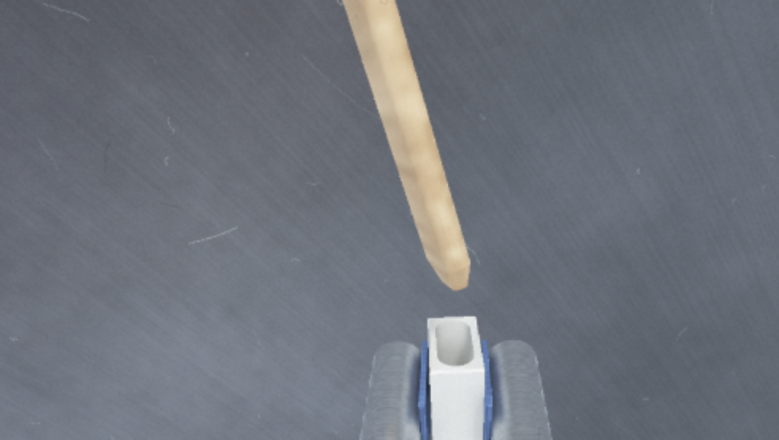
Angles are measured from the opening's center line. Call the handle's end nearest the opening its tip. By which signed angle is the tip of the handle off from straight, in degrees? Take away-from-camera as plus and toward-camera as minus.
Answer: -8°

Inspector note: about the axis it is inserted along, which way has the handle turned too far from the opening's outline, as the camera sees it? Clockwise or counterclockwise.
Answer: counterclockwise

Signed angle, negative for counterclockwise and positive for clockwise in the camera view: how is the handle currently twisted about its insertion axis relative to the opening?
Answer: -18°

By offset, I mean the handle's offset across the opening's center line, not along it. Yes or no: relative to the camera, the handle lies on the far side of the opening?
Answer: No

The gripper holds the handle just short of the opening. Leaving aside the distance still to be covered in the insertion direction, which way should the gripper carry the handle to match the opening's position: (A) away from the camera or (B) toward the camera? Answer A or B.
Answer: A

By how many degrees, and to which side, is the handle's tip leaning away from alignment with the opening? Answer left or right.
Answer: 16 degrees, right
